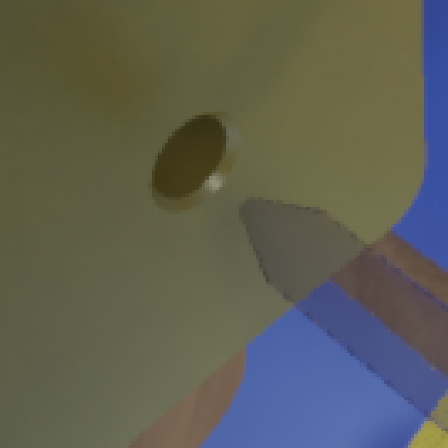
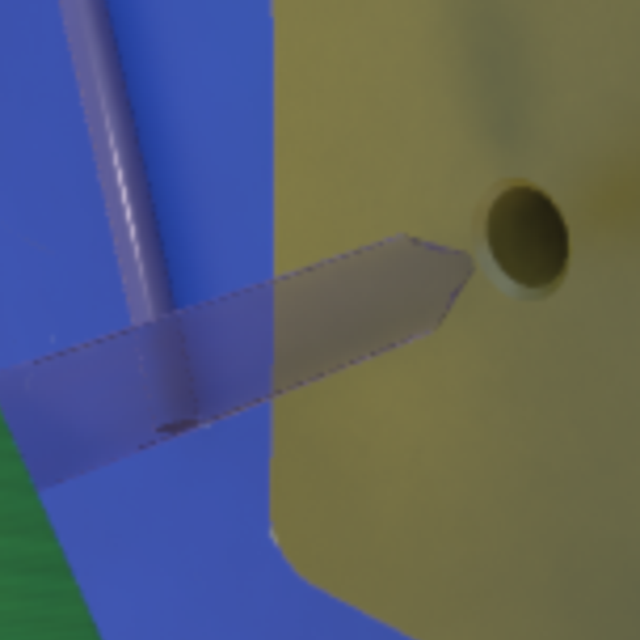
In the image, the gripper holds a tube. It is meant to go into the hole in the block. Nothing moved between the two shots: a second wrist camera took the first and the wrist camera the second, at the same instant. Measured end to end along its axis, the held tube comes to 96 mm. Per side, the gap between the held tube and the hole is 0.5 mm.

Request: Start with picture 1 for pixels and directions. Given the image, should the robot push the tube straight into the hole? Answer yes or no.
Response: Yes. It's lined up and straight, so guide it straight in.
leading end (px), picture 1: (247, 206)
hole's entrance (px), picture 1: (196, 162)
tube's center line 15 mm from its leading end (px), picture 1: (343, 285)
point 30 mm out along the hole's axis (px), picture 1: (384, 315)
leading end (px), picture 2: (464, 264)
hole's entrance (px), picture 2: (520, 239)
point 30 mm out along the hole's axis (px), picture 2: (312, 320)
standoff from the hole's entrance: 9 mm
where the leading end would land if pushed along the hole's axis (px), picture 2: (522, 241)
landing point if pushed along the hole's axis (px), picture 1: (194, 163)
